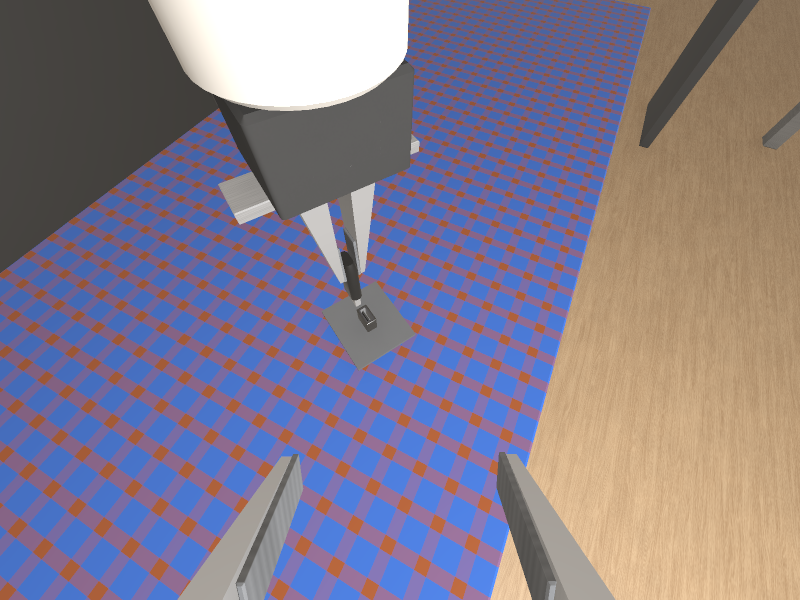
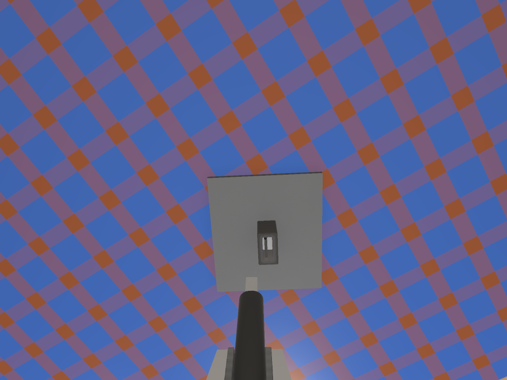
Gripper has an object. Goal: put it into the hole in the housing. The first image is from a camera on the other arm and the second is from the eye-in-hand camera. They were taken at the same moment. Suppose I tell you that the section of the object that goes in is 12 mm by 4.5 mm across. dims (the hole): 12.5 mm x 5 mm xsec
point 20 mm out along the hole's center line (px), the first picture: (364, 303)
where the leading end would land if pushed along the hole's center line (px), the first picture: (359, 319)
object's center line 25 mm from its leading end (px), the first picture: (351, 281)
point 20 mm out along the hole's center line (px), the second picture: (269, 270)
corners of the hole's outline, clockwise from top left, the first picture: (359, 310), (365, 307), (372, 318), (367, 321)
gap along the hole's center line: 34 mm
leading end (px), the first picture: (354, 299)
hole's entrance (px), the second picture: (267, 249)
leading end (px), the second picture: (252, 290)
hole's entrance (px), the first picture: (366, 314)
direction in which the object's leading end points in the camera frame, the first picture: [-0.02, 0.49, 0.87]
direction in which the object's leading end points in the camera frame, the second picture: [0.01, -0.28, 0.96]
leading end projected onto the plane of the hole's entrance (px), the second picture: (252, 250)
